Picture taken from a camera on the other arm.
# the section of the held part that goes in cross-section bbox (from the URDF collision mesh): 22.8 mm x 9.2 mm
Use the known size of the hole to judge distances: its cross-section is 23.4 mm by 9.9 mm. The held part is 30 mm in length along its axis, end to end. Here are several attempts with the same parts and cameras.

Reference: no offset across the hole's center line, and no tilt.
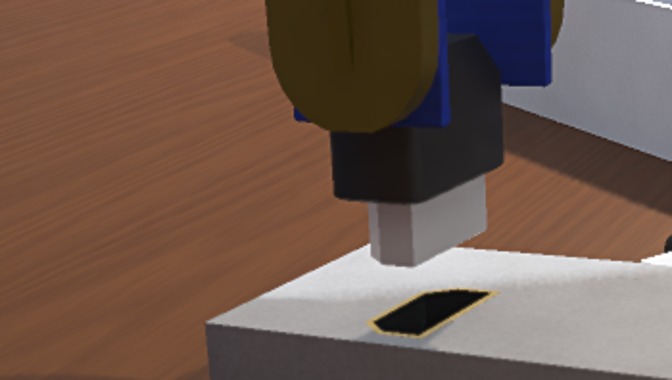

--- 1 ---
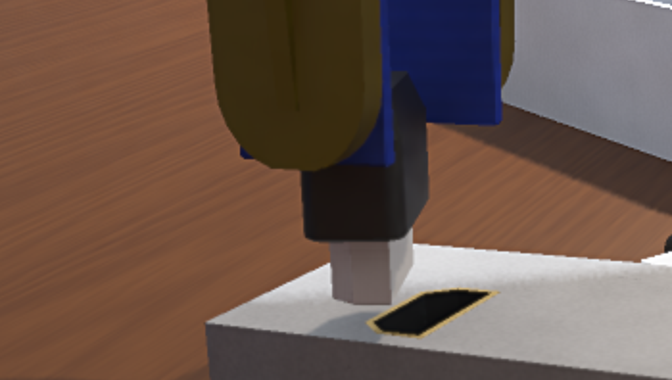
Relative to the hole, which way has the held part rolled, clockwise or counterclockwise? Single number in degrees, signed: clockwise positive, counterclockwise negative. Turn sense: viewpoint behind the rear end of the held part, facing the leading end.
-21
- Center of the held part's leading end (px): (372, 284)
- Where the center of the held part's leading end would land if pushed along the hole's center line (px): (374, 319)

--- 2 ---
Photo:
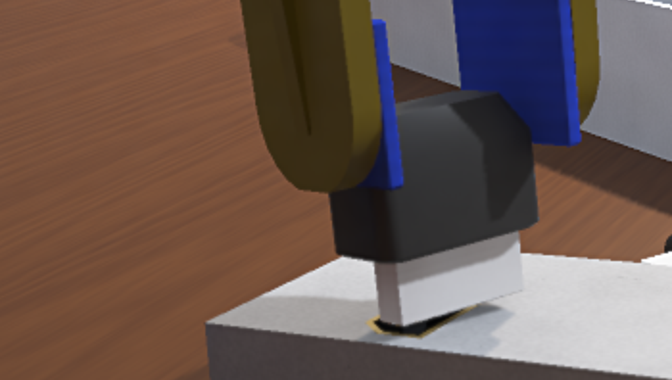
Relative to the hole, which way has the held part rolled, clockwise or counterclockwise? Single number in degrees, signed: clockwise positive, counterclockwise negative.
23
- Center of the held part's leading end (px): (445, 304)
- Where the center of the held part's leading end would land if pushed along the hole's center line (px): (446, 316)

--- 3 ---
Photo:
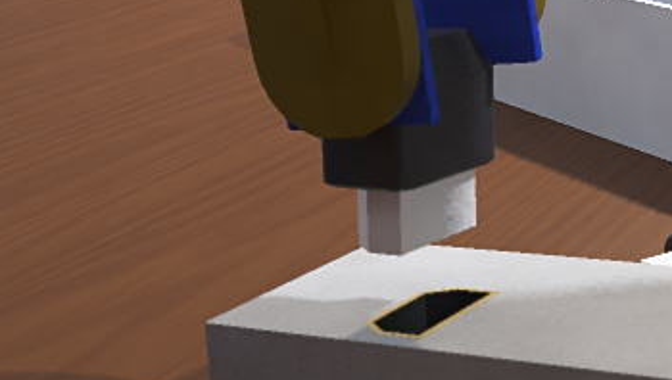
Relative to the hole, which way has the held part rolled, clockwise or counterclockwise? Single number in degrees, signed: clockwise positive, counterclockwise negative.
0
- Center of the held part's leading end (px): (413, 238)
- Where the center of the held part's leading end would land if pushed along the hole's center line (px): (416, 309)

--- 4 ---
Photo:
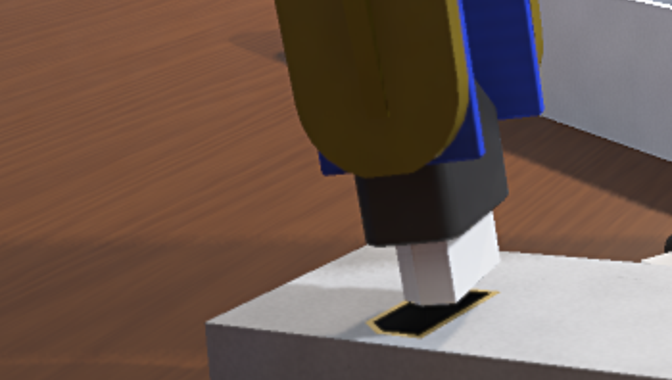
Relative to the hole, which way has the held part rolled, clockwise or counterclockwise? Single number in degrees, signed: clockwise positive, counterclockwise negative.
-11
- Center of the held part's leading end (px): (450, 284)
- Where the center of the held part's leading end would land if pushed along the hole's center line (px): (451, 305)

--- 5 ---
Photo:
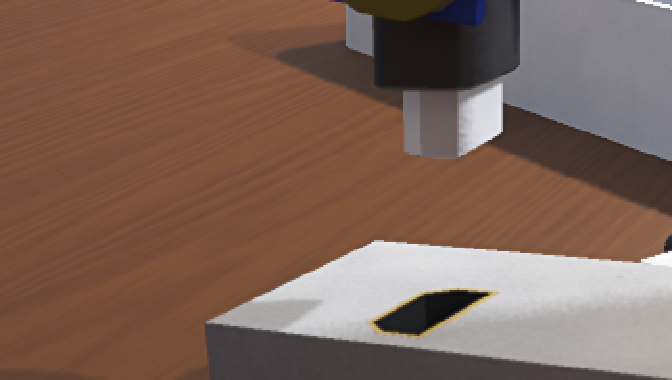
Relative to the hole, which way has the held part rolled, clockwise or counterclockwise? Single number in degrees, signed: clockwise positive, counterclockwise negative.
-11
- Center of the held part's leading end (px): (451, 145)
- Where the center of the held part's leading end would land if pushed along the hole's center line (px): (457, 301)

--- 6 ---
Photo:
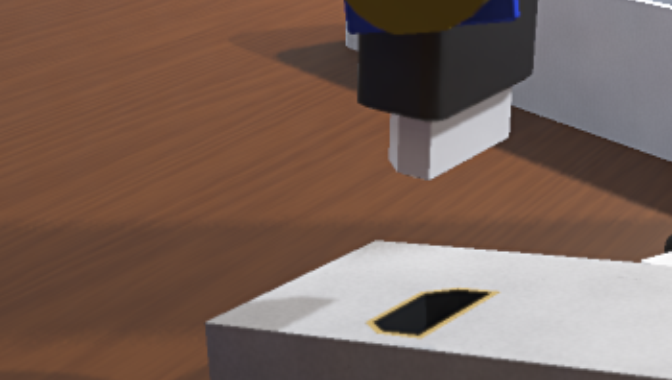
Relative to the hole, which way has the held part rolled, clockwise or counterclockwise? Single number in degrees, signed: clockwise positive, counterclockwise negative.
4
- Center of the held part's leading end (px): (443, 152)
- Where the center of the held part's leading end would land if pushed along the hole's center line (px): (450, 297)

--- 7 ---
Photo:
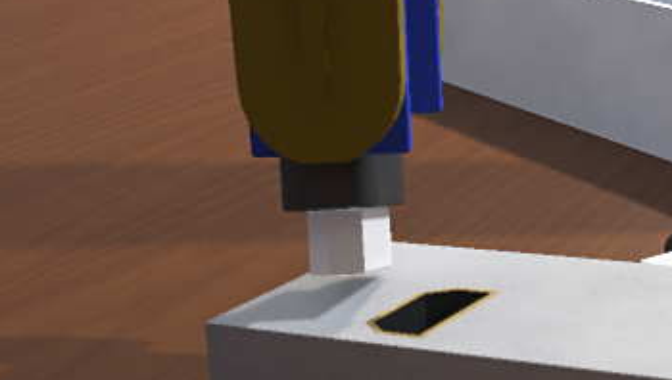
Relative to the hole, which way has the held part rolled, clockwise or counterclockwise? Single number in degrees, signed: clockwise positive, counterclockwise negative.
-20
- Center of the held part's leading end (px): (350, 271)
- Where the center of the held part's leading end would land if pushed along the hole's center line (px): (351, 293)
